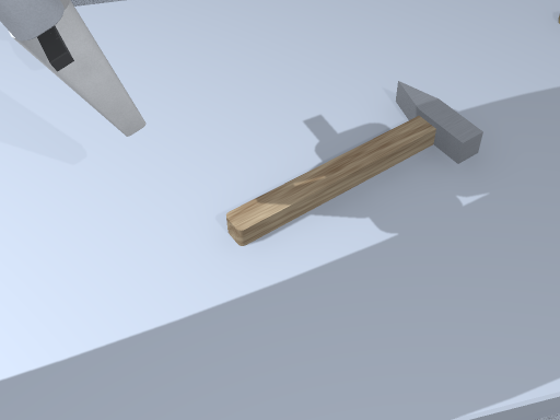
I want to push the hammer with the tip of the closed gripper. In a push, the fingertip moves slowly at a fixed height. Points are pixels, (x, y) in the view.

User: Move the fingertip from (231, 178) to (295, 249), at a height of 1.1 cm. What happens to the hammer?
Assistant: It slides, and turns counterclockwise by about 20° (seen from above).
